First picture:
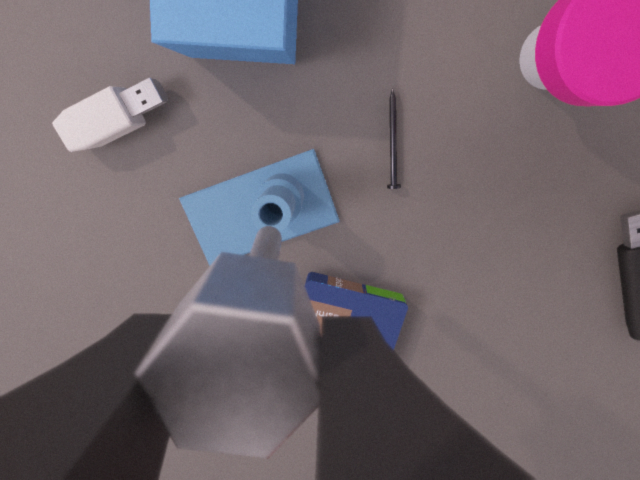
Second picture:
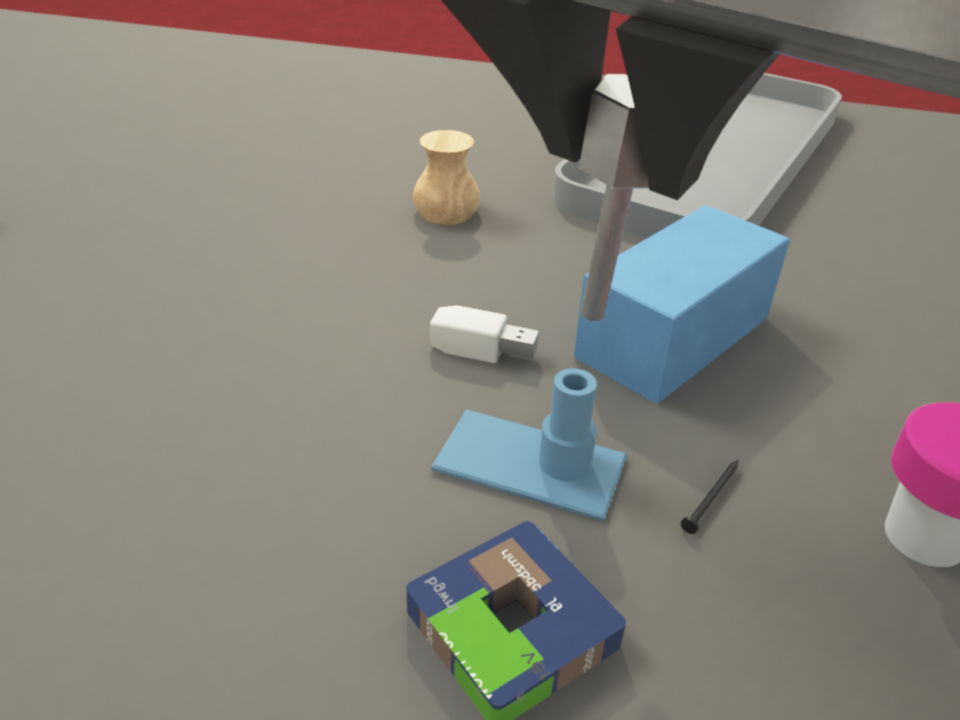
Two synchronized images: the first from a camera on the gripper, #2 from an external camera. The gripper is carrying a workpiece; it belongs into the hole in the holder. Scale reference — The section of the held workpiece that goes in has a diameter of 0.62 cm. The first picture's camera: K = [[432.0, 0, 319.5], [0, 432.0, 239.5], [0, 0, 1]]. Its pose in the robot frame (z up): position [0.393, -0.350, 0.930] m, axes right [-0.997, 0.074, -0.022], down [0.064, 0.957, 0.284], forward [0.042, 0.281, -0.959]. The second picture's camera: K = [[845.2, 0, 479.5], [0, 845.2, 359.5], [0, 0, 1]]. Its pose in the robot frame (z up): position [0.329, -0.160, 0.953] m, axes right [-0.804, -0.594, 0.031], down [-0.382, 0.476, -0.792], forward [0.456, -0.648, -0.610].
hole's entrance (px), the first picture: [271, 214]
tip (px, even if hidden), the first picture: [269, 237]
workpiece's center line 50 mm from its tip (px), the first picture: [243, 342]
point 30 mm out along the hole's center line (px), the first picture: [253, 244]
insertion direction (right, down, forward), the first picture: [0.02, -0.28, 0.96]
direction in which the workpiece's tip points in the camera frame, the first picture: [-0.05, -0.28, 0.96]
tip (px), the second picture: [592, 316]
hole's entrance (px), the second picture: [575, 381]
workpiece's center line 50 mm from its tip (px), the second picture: [631, 133]
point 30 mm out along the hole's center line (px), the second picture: [587, 289]
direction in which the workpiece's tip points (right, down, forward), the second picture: [-0.09, 0.76, 0.64]
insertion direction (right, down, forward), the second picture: [-0.03, 0.79, 0.61]
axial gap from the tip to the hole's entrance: 23 mm
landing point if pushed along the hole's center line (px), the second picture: [582, 386]
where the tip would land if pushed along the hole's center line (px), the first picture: [279, 215]
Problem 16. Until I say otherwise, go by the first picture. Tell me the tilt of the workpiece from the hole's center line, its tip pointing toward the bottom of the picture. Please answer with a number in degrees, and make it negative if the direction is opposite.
0.3
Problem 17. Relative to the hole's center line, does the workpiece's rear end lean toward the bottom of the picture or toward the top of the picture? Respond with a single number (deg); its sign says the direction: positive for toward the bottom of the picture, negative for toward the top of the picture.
-0.3
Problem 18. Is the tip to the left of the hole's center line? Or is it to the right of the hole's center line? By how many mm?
right, 3 mm
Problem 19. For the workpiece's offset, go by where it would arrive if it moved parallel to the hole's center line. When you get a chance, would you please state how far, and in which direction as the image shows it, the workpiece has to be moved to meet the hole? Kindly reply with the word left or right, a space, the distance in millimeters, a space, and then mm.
left 3 mm
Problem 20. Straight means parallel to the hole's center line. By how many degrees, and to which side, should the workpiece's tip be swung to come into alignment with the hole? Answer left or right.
3.9 degrees, right
